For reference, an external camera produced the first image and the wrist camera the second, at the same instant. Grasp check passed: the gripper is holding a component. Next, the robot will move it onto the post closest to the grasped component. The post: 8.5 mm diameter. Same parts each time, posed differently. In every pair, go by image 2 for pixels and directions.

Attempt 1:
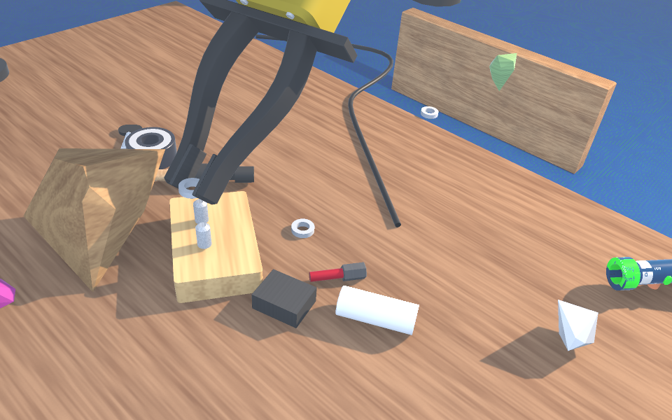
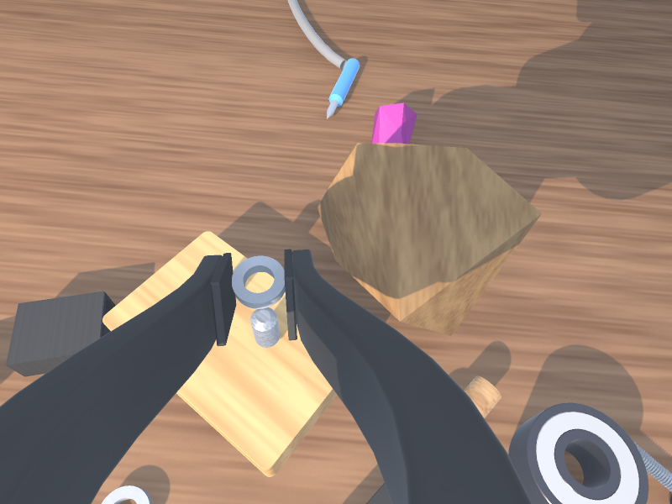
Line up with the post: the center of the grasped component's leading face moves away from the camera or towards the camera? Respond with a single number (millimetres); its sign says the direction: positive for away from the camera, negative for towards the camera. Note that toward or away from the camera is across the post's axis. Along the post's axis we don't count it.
-4.9
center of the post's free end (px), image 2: (263, 316)

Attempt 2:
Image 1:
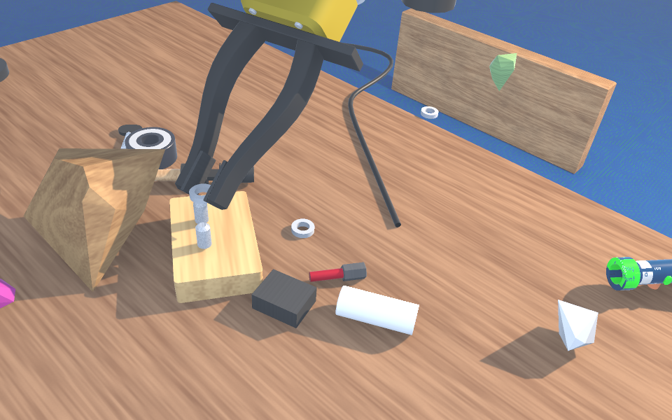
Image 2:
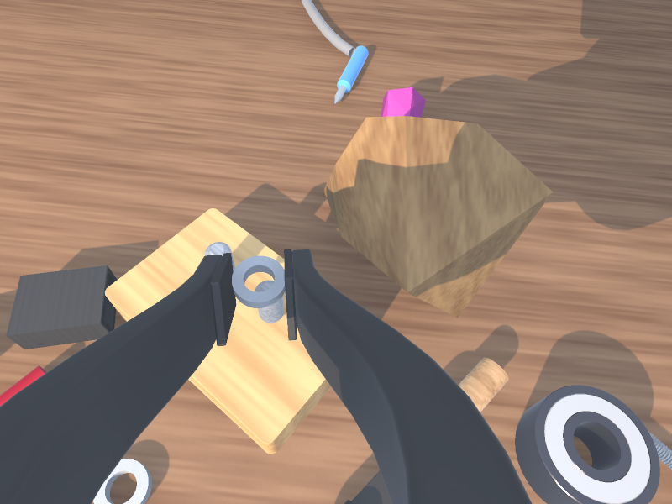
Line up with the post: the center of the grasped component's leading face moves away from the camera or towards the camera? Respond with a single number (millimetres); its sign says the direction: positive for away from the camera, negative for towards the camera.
0.6
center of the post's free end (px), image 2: (267, 288)

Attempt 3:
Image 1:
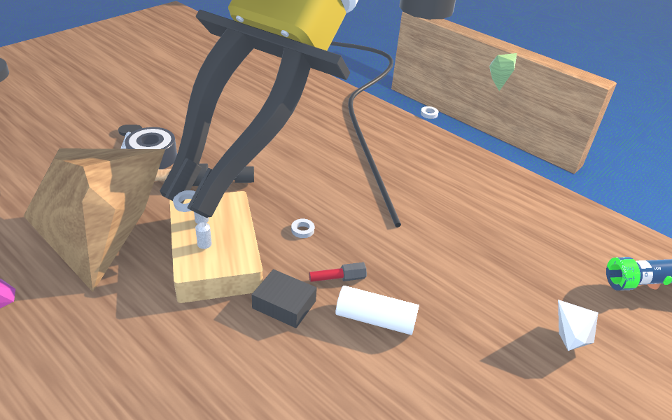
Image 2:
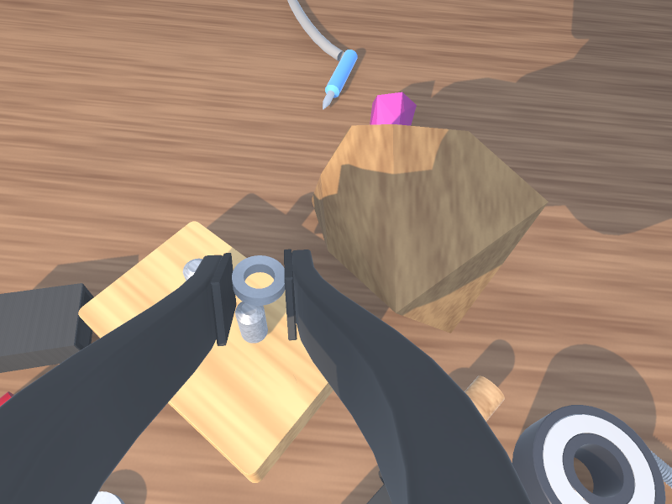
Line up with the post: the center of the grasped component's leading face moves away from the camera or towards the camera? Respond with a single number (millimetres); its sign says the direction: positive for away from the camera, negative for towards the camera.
-6.6
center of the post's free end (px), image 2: (249, 308)

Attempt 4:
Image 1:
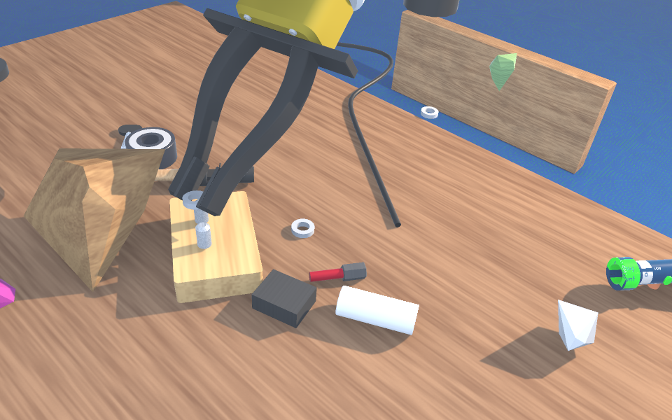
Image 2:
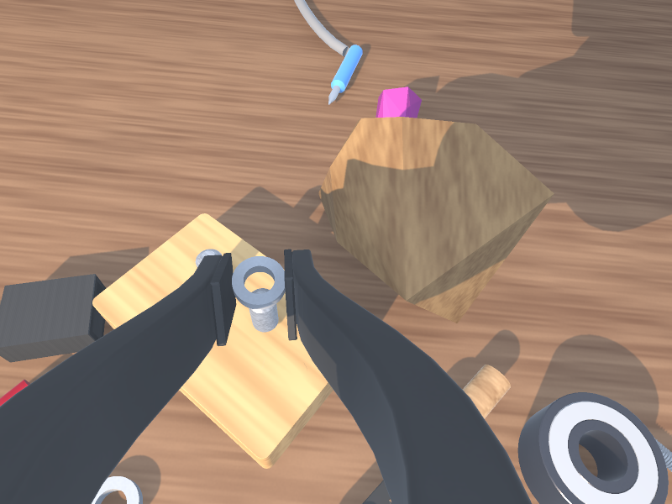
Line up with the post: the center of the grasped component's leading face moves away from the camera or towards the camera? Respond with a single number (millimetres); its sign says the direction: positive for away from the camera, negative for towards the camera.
-3.5
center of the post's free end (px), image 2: (261, 297)

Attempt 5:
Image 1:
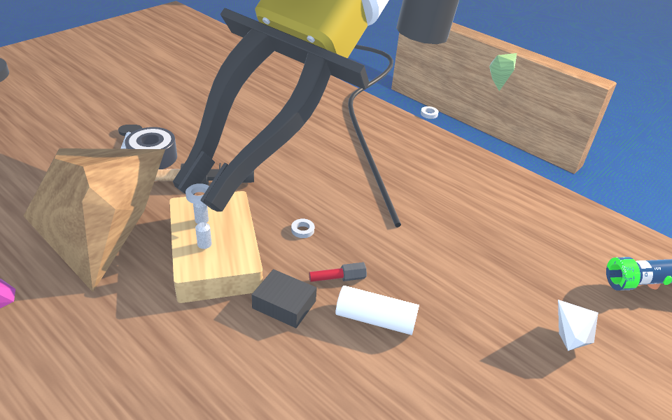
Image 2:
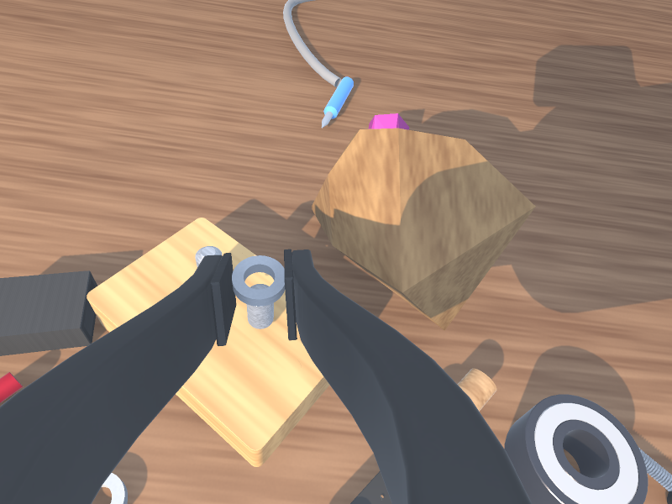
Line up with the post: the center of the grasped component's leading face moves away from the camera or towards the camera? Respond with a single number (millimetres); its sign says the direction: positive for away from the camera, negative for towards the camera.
0.0
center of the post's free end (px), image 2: (259, 291)
